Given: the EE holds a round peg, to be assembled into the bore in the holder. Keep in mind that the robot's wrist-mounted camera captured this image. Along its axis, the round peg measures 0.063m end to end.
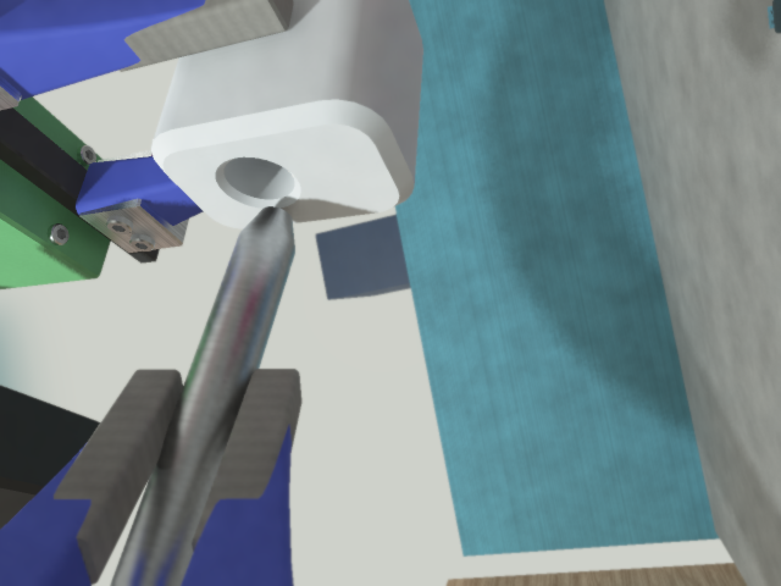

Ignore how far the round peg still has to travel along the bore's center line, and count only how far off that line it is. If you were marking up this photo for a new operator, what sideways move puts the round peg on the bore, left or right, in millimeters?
Left, 4 mm
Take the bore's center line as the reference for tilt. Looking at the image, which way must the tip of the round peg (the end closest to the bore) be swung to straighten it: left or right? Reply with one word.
left
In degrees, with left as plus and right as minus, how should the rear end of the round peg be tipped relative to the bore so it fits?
-7°
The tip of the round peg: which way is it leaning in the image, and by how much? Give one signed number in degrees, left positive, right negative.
-7°
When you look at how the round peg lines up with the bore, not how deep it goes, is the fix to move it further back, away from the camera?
No
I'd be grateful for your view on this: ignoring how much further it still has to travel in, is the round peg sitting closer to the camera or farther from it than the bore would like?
farther
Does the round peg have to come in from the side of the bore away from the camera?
Yes
